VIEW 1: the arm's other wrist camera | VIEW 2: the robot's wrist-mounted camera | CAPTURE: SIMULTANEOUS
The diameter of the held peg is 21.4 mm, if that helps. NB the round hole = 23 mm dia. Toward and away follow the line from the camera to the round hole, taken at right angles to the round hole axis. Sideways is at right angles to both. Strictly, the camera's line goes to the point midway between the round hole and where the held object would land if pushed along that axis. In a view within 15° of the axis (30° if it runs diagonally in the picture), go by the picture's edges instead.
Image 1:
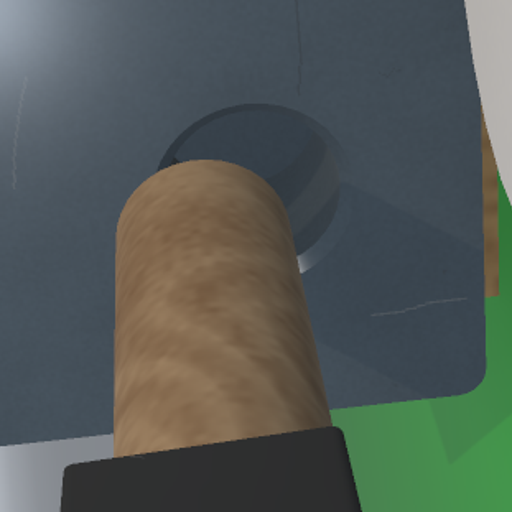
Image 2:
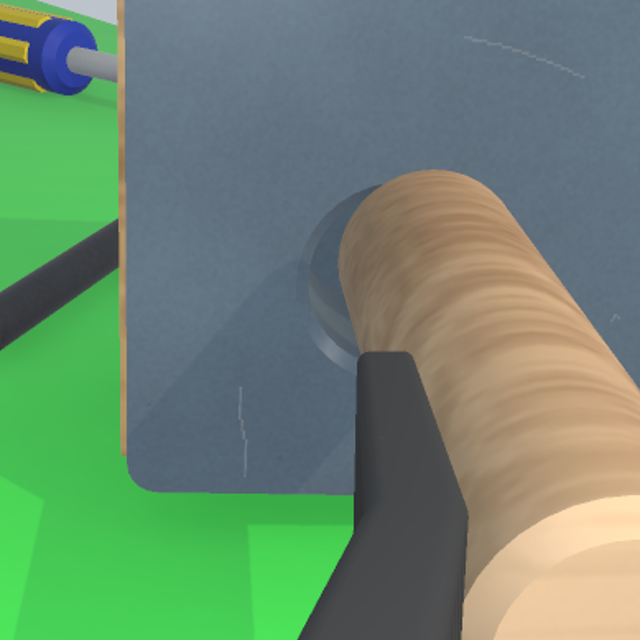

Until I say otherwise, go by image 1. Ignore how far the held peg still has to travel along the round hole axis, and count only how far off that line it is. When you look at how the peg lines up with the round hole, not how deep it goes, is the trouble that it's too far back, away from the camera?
No

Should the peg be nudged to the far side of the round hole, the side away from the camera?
Yes

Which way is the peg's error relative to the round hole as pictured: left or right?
Left

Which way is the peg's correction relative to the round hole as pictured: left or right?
Right

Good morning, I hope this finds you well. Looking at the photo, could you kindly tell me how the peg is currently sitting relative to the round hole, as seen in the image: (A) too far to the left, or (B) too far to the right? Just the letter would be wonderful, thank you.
A
